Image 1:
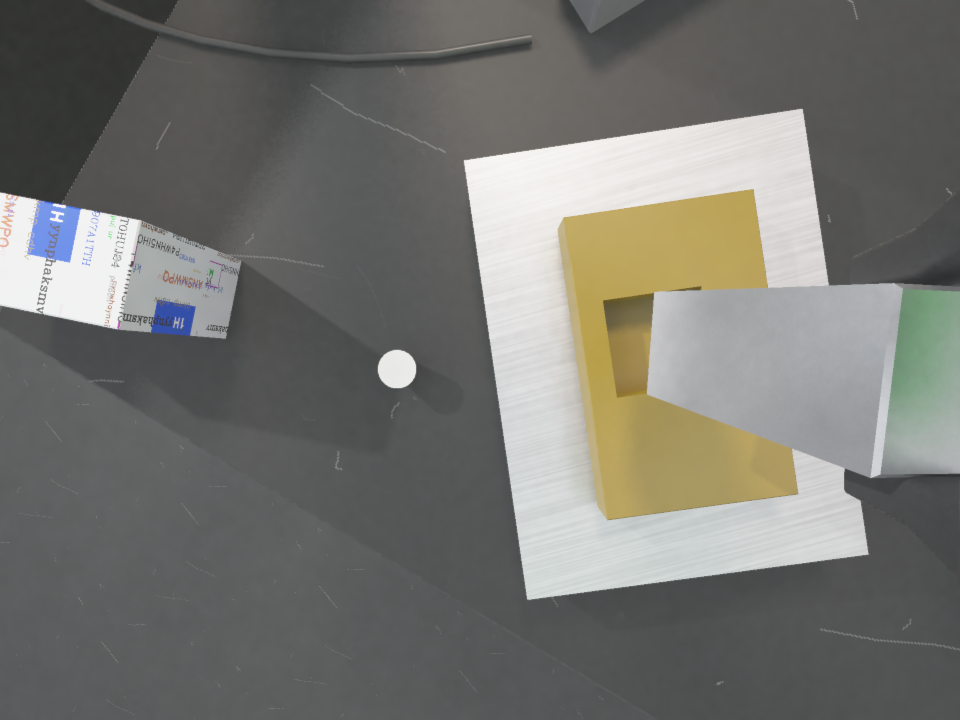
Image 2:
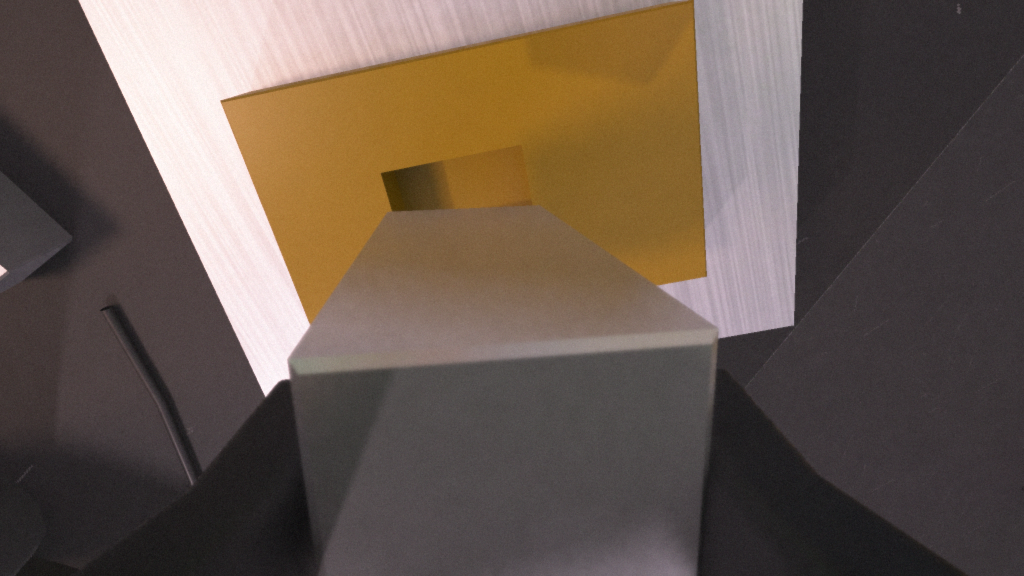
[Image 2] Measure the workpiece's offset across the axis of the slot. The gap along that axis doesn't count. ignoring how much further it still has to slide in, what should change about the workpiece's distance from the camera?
make it farther
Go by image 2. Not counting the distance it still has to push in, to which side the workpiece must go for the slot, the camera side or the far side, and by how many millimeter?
To the far side, 0.8 mm.
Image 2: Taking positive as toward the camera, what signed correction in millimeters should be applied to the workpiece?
-0.8 mm
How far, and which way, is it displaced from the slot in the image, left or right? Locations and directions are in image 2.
2.2 mm right
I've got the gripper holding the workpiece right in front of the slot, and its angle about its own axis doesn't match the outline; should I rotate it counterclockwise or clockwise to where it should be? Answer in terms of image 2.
Rotate it 10° counterclockwise.
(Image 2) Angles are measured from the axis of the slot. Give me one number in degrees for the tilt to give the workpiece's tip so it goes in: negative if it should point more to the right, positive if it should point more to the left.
-4°
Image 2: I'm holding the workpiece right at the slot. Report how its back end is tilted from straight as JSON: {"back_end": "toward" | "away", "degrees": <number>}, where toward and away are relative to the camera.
{"back_end": "toward", "degrees": 11}
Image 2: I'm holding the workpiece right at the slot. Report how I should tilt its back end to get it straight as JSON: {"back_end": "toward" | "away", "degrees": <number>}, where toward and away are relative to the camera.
{"back_end": "away", "degrees": 11}
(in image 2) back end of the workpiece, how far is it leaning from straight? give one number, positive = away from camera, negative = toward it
-11°
